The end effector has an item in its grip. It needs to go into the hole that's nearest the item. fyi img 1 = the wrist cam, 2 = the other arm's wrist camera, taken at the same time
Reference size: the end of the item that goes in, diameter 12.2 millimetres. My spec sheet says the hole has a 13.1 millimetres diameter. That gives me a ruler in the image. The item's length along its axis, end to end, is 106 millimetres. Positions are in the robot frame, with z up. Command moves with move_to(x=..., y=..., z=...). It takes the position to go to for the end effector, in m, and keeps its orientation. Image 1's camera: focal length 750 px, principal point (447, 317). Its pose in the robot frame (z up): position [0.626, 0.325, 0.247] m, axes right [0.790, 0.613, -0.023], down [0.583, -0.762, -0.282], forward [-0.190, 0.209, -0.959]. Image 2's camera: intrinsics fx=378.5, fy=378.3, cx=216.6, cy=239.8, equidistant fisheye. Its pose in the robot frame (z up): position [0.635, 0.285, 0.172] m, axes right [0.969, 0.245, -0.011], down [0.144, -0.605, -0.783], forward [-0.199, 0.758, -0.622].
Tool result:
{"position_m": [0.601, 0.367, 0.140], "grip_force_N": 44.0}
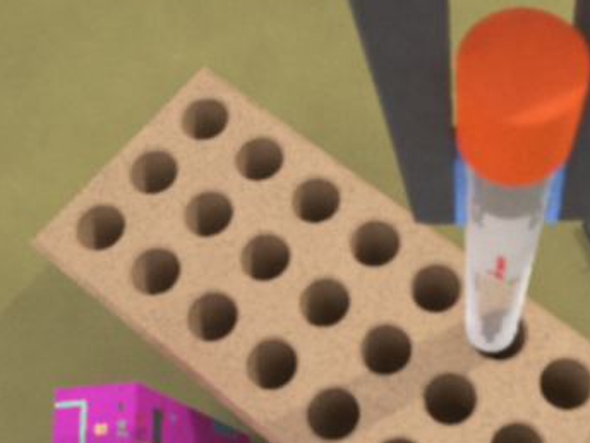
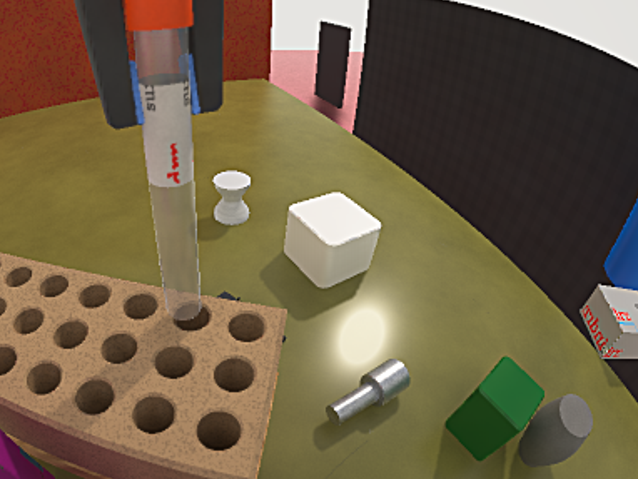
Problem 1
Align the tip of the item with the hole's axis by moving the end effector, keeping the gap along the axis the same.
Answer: move_to(x=0.603, y=0.368, z=0.140)

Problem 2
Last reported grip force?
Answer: 44.0 N

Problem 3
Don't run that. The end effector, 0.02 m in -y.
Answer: move_to(x=0.601, y=0.347, z=0.140)
